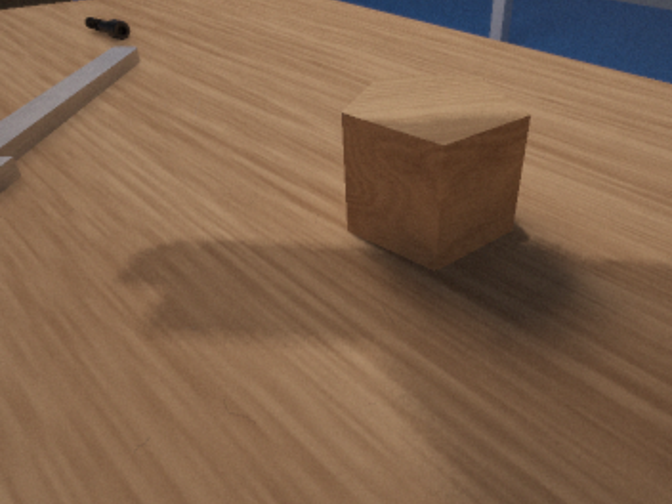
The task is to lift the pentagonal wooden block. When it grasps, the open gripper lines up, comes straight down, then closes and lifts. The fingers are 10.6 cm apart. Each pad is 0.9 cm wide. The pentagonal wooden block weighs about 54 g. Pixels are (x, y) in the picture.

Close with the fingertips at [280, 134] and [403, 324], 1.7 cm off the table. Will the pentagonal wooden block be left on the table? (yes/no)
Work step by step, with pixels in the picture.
Way in: clear.
Between the pads: nothing. They close 0.4 cm to the side of it.
Answer: yes
